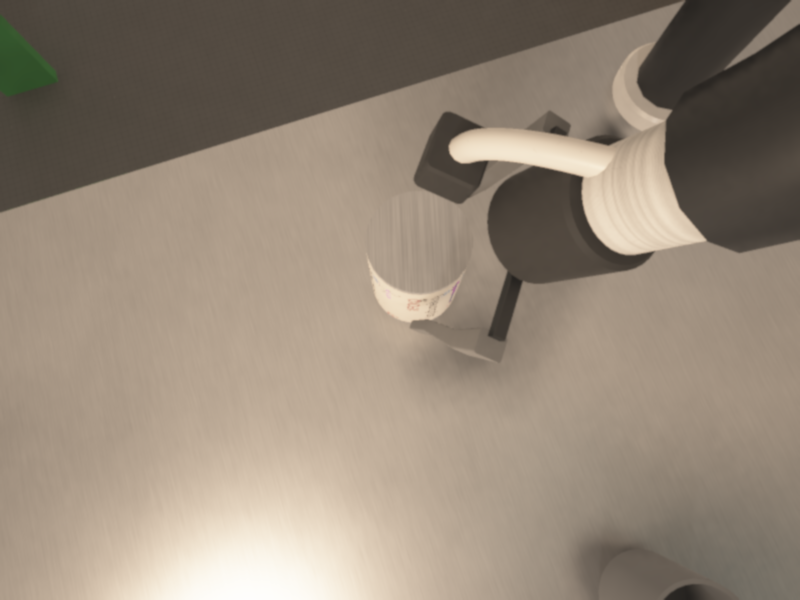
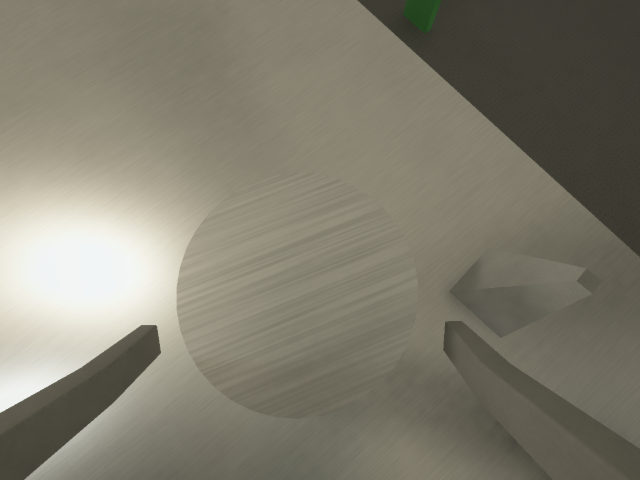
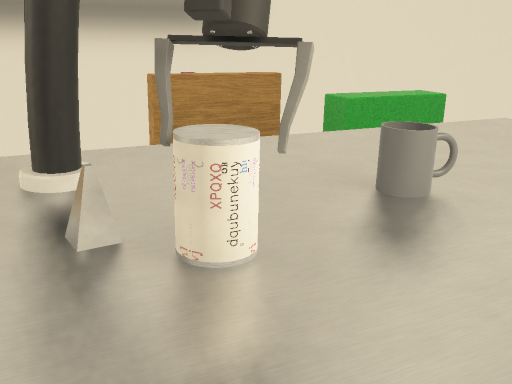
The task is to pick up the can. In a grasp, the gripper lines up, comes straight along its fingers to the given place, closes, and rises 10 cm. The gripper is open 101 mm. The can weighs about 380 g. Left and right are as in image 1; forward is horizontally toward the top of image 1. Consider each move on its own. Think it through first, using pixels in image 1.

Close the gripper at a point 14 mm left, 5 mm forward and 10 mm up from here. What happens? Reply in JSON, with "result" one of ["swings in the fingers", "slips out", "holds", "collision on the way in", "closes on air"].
Open fingertips: (398, 312) and (443, 182)
Their height above the table: 101 mm
Way in: clear.
The fingers overlap it by 12 mm from their tips.
Width at the pads: 73 mm
Once gripped, the pads press on it head-on.
Weight: about 380 g
Center of mass: (416, 264)
The pads can hold that.
Answer: {"result": "holds"}

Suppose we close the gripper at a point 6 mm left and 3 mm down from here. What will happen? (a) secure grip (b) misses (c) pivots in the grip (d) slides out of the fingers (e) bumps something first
Open fingertips: (410, 324) and (453, 197)
Their height above the table: 88 mm
Way in: clear.
The fingers overlap it by 27 mm from their tips.
Width at the pads: 71 mm
Once gripped, the pads press on it about 15° from head-on.
Weight: about 380 g
Center of mass: (416, 264)
The pads can hold that.
Answer: a

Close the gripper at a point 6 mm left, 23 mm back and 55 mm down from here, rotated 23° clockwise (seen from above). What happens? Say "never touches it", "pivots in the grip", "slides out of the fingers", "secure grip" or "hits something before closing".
Open fingertips: (386, 351) and (468, 260)
Their height above the table: 36 mm
Way in: clear.
The fingers overlap it by 37 mm from their tips.
They meet a corner or a slope.
That's too steep for friction to hold.
Answer: slides out of the fingers
